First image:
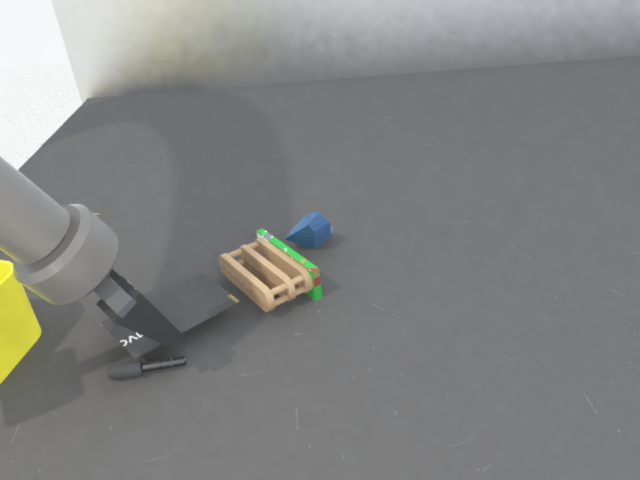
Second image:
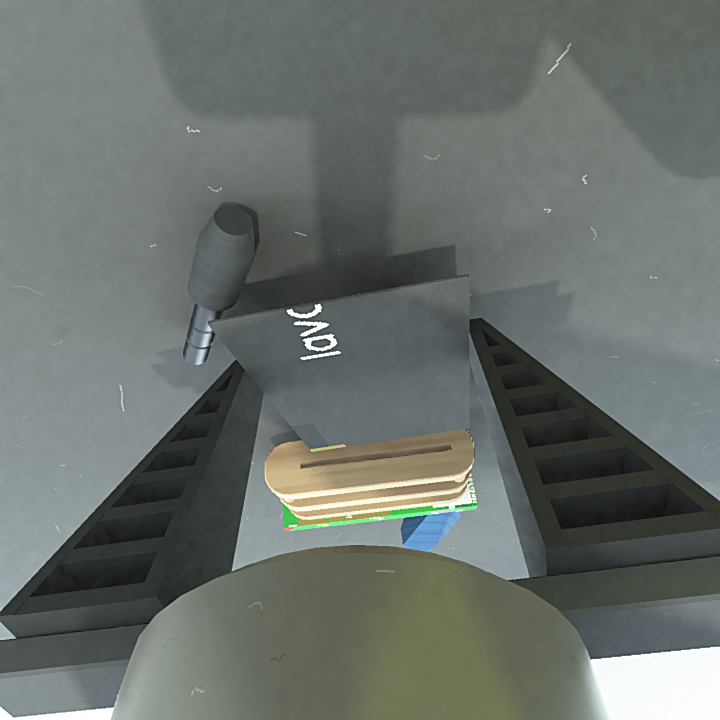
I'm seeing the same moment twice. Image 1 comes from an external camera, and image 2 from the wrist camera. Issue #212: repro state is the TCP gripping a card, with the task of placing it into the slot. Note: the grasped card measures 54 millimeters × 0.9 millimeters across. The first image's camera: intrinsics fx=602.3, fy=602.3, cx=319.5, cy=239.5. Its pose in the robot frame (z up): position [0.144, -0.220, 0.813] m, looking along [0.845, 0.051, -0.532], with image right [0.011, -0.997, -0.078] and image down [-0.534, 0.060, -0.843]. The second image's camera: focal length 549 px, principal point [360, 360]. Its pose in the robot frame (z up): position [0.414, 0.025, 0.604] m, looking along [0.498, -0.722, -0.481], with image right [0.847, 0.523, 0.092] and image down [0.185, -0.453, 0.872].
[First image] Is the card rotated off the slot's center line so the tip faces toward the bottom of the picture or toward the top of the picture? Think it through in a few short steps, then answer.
Tip at [220, 286]
50 mm back along its center line: [163, 316]
If it were straight, that would be at [160, 314]
The difference has a component of 2.7 px toward the bottom of the picture
At about 1.36 px/mm, that's 2.7 / 1.36 = 2.0 mm
Its back end leans asin(2.0 / 50) = 2° that way, so its tip points toward the top of the picture
So: Up
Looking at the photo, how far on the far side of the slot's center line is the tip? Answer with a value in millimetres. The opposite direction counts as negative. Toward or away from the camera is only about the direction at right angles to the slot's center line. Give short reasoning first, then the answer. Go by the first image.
The first image: tip at [220, 286], slot at [240, 281]
The second image: tip at [389, 439], slot at [375, 456]
Let g be the gap along the axis, d the offset away from the first image's camera, and s the offset downward in the first image
s ≈ -3.2 mm
In the first image it looks 15.9 mm out along the axis: 0.94 g + 0.34 d = 15.9
In the second image it looks 5.8 mm across the axis (right is positive): 0.86 d - 0.51 s = 5.8
Solving: g = 15.2 mm, d = 4.8 mm
So: 4.8
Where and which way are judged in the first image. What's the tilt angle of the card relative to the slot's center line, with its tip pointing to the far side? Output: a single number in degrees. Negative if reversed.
4
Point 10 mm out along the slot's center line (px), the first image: [229, 286]
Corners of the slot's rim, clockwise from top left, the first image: [223, 265], [258, 296], [259, 298], [223, 267]
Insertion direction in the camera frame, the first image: [0.80, -0.37, 0.47]
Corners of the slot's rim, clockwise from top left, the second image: [300, 462], [450, 444], [451, 450], [301, 468]
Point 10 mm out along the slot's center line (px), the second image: [373, 447]
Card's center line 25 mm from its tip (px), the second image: [378, 411]
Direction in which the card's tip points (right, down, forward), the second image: [0.17, 0.45, 0.87]
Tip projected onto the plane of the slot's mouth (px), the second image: [391, 453]
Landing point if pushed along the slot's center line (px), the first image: [236, 278]
